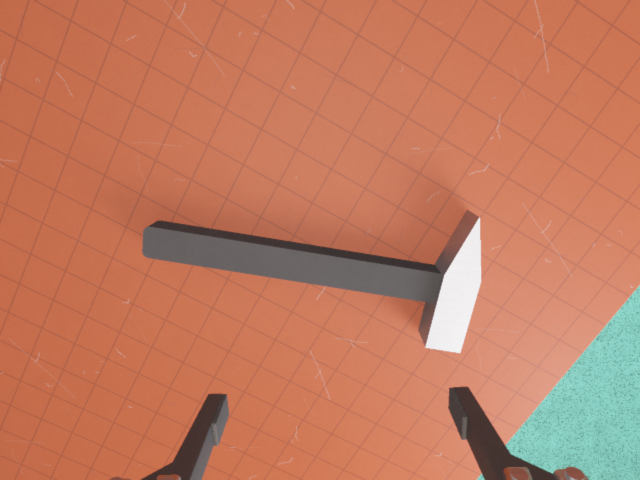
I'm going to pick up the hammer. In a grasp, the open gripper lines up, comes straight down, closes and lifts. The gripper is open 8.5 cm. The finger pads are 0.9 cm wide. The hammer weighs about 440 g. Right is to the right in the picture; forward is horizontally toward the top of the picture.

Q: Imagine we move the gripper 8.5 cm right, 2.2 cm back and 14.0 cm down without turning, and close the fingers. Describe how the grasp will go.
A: It's held firmly, and lifts cleanly.
